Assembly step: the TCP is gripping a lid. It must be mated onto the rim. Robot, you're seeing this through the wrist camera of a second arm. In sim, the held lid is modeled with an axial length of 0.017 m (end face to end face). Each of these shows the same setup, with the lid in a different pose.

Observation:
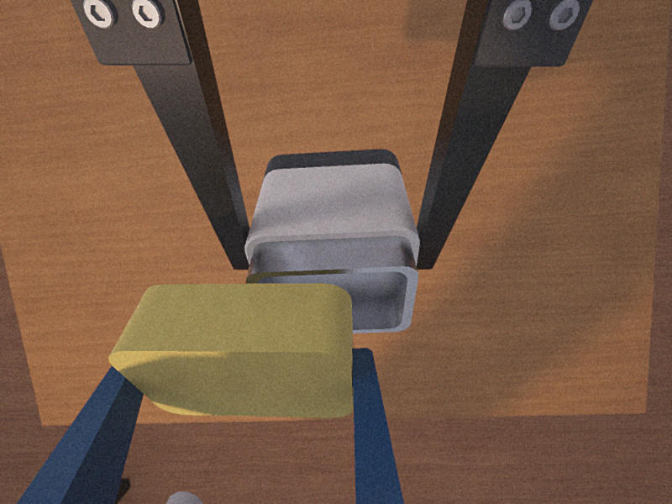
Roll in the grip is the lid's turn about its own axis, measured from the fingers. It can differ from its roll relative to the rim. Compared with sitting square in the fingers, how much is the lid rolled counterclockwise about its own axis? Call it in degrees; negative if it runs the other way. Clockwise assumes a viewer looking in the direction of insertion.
0
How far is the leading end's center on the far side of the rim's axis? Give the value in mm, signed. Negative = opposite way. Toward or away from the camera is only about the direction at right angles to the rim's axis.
-0.5
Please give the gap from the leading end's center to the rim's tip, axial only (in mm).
8.8 mm

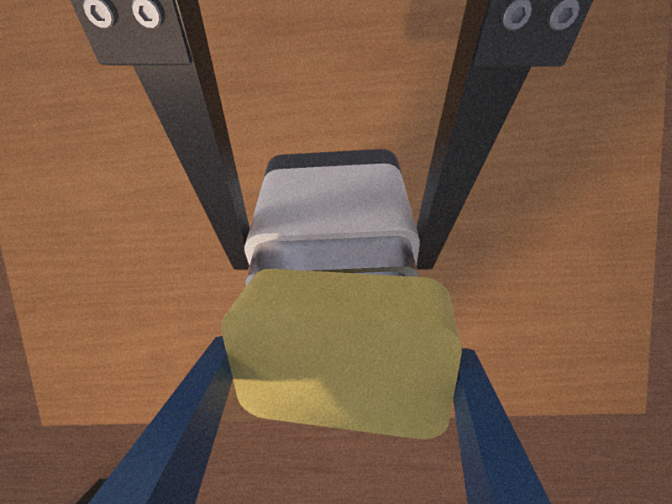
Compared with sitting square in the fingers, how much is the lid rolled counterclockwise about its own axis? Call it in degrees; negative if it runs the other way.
0
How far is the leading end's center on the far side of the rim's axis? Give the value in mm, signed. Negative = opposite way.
-2.2
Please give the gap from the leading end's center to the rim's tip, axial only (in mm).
9.2 mm

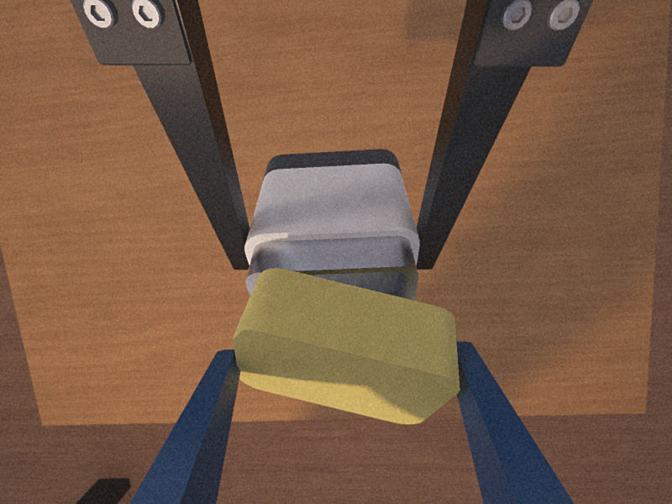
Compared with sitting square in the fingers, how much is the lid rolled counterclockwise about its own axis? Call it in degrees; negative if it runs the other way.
-13
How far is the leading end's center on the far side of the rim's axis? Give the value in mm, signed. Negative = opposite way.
-0.4
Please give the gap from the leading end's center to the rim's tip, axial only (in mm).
6.4 mm

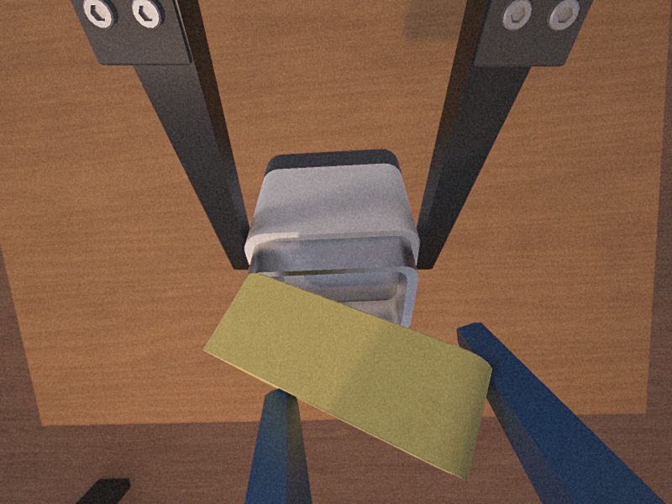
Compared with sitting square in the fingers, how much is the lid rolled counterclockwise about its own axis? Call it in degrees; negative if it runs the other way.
-4
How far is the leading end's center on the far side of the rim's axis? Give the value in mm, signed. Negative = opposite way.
-13.3
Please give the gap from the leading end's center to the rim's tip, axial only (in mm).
18.6 mm

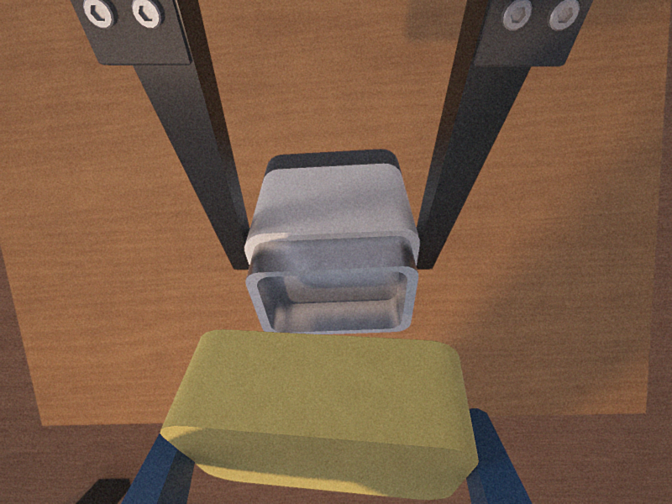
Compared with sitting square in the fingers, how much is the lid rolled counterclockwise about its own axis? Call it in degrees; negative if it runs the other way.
-3
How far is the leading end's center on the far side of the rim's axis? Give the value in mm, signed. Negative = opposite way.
-8.7
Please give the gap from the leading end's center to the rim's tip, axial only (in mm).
26.0 mm

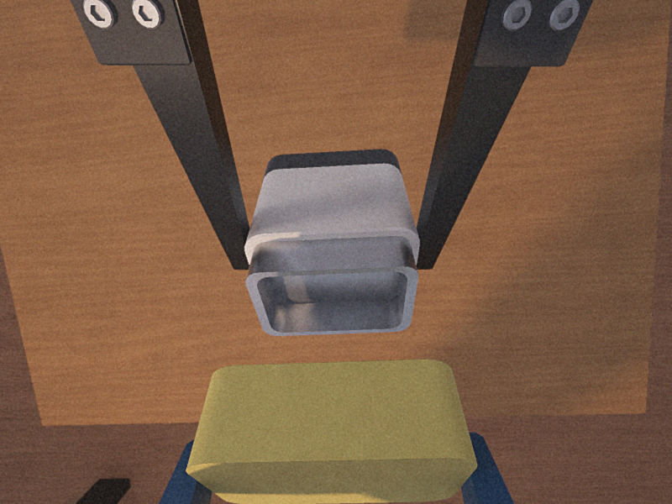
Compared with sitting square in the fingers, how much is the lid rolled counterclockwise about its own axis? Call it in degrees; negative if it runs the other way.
0
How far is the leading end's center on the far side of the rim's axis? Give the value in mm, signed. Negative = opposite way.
0.0
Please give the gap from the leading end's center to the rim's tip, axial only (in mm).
26.9 mm

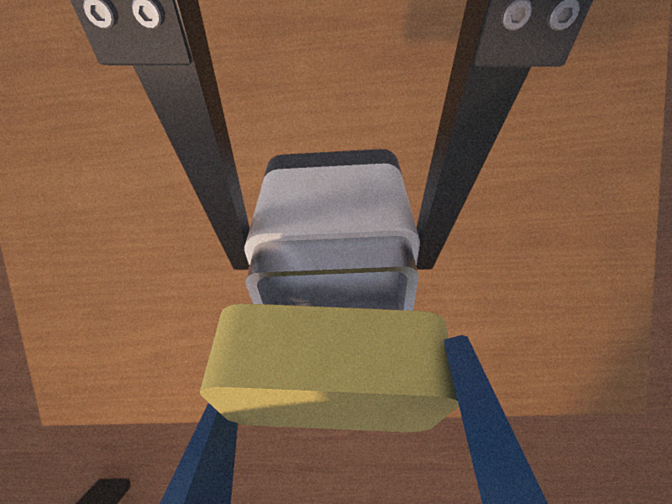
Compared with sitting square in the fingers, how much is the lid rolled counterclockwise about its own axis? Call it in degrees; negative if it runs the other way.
-29
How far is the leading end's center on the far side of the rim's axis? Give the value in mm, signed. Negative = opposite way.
-4.3
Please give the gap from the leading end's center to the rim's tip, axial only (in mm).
14.0 mm

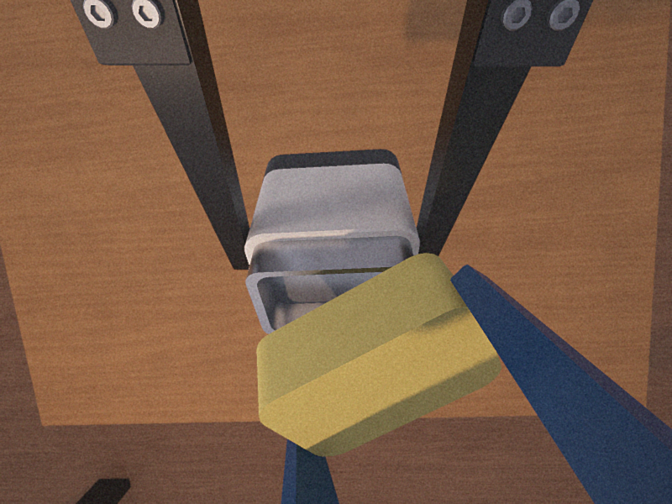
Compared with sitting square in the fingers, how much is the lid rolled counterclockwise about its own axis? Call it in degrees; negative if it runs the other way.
-25
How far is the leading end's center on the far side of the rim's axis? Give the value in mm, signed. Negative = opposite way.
-2.1
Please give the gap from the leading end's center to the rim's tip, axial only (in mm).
11.3 mm
